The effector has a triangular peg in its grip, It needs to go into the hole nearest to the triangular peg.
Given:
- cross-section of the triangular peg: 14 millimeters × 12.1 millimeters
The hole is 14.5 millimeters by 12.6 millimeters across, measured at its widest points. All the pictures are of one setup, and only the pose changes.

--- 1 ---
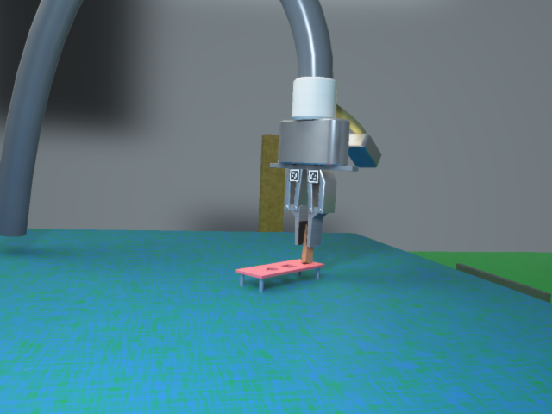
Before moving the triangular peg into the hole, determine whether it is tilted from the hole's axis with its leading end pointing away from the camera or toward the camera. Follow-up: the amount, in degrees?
toward, 15.5 degrees
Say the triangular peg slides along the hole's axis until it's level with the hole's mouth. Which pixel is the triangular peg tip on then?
(306, 263)
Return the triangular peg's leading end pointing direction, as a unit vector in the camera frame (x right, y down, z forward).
[-0.11, 0.98, -0.19]

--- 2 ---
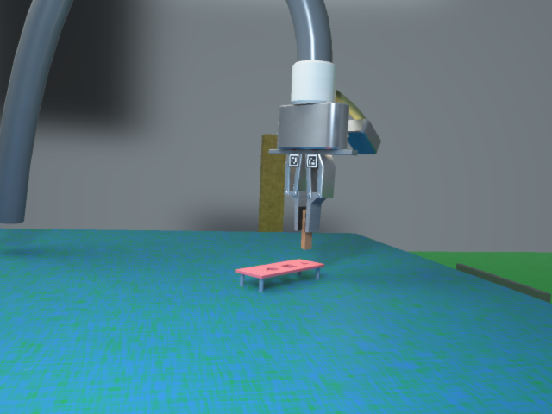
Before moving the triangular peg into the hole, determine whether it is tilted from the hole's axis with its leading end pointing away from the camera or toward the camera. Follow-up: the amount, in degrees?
0.0 degrees
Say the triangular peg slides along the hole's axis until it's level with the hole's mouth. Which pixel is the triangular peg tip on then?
(304, 263)
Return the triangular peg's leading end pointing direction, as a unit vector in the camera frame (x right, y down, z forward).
[-0.04, 1.00, 0.08]

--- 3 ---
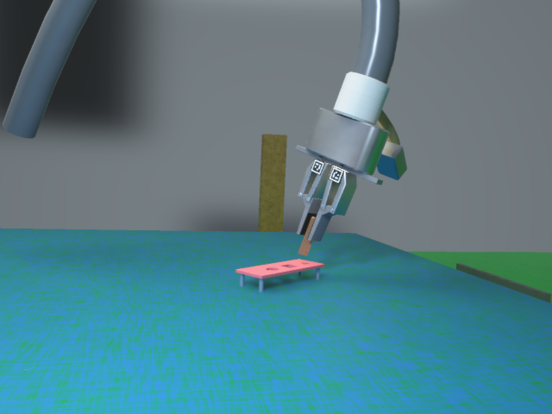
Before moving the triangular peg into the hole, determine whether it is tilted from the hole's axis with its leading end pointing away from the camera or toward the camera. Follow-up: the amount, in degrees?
away, 5.7 degrees
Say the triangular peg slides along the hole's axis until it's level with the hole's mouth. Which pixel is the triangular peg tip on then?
(300, 262)
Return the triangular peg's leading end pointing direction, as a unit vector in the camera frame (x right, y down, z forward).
[-0.34, 0.92, 0.19]
